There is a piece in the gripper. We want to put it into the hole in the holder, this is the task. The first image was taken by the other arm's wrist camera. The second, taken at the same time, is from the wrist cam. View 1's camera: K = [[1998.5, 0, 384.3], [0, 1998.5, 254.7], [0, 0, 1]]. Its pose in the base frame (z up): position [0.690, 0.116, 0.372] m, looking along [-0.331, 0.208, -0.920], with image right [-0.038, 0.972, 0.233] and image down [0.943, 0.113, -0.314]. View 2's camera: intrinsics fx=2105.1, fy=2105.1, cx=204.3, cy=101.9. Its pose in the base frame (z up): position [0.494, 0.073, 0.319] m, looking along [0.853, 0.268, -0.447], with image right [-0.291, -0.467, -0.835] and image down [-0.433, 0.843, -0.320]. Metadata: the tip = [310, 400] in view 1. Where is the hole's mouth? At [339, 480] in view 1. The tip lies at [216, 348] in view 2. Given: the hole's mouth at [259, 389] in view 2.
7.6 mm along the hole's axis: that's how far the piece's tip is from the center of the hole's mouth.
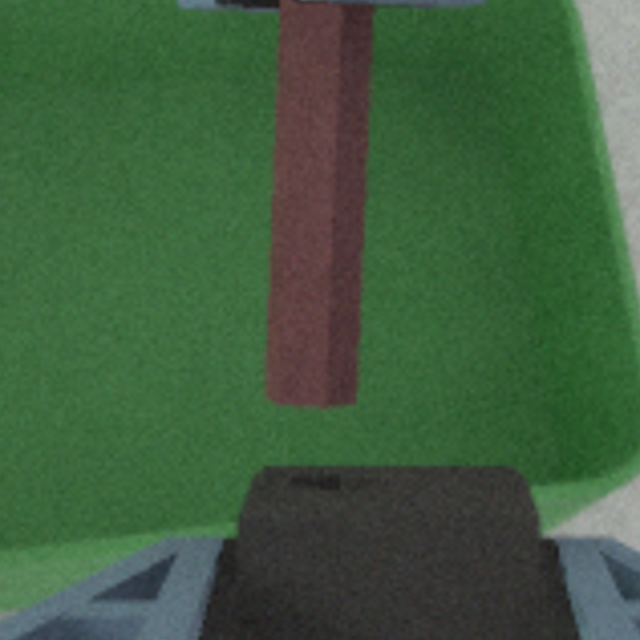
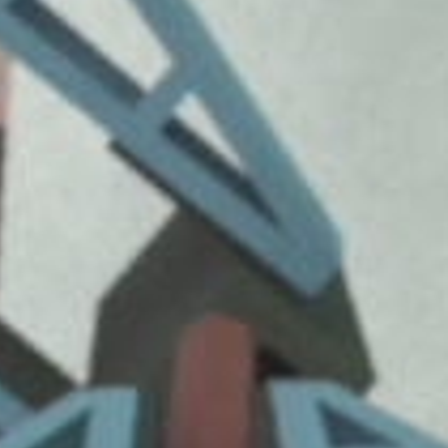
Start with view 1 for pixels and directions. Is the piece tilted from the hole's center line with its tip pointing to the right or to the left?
left

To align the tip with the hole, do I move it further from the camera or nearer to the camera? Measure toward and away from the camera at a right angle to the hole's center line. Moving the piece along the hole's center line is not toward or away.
further

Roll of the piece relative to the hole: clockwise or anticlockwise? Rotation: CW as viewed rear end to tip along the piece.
anticlockwise
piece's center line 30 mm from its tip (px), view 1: [326, 13]
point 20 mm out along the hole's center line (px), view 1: [339, 236]
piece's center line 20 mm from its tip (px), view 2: [212, 423]
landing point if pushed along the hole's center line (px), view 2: [215, 325]
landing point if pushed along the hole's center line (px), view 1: [310, 497]

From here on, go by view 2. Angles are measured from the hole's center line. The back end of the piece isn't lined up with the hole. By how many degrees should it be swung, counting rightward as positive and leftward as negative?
+2°
